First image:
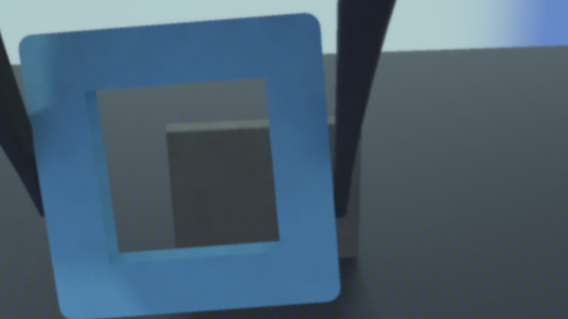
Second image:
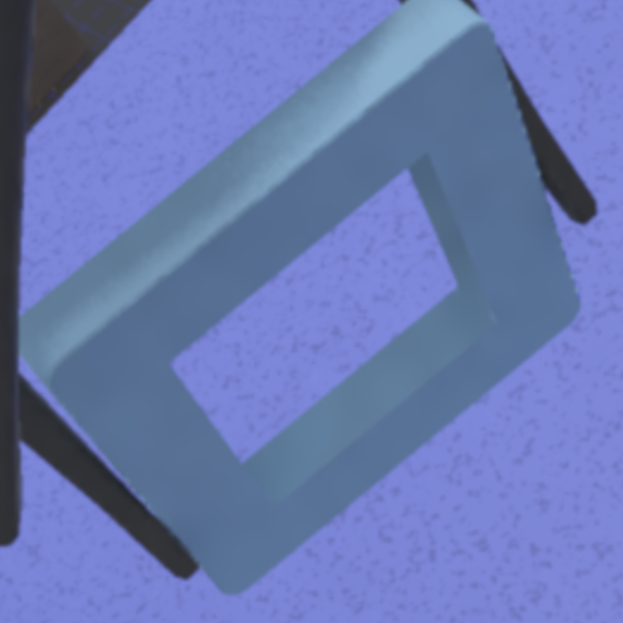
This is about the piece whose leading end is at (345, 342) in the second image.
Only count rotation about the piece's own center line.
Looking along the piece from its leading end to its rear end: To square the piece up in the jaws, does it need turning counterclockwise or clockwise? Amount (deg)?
4° counterclockwise

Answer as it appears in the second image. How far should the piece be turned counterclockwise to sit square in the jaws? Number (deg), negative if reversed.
4
